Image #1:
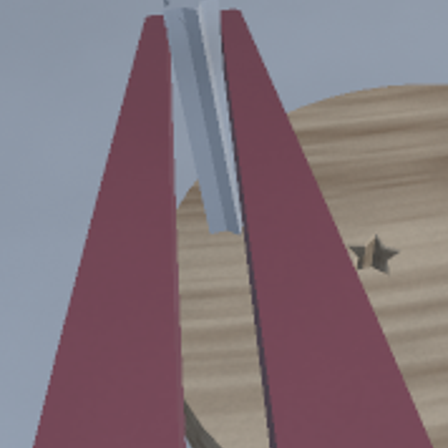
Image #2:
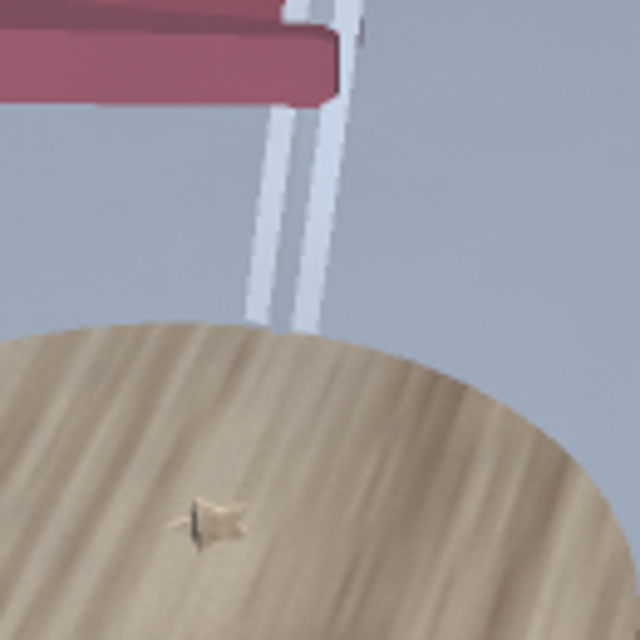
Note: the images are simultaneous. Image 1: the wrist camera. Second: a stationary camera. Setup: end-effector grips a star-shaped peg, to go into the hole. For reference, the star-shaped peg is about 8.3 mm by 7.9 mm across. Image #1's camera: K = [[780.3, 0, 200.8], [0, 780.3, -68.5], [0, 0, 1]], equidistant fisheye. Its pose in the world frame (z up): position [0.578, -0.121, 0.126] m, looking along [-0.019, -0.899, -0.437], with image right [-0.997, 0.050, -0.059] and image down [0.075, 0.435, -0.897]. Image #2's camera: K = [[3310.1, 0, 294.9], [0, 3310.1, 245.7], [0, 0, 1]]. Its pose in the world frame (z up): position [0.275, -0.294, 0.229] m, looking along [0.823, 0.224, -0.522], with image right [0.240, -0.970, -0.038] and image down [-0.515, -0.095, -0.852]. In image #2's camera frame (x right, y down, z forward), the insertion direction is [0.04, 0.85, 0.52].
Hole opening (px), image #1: (372, 254)
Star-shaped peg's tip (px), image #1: (230, 221)
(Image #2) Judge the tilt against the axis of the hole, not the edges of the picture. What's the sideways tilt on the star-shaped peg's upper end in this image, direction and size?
Right, 9°
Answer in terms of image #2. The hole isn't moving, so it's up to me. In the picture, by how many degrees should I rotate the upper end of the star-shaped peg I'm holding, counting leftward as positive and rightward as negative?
9°
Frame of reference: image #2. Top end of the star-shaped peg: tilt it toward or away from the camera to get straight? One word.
toward
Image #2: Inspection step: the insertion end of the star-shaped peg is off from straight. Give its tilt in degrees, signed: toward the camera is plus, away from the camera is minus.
4°
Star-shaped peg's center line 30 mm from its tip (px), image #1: (200, 67)
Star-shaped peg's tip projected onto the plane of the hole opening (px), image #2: (287, 398)
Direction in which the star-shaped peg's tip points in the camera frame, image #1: [0.17, 0.93, 0.31]
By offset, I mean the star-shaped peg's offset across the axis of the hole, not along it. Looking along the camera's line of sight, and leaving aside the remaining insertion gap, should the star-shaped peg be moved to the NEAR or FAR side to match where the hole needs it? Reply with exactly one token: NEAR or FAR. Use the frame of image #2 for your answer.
NEAR
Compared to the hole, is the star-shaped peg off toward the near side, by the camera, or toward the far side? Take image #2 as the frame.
Toward the far side, 22.9 mm.
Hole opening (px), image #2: (211, 523)
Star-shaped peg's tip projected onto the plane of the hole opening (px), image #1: (232, 260)
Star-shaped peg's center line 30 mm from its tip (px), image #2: (315, 77)
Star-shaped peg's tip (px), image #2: (283, 320)
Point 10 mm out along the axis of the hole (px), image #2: (206, 446)
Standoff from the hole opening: 10.5 mm
